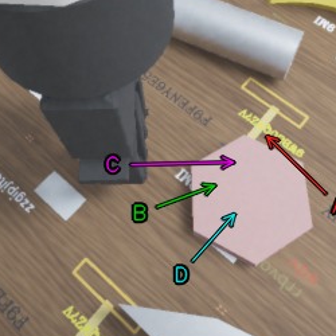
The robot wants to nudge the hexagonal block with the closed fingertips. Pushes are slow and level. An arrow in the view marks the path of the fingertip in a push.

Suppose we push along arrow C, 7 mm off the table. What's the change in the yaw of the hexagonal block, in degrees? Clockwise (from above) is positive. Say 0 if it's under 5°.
26
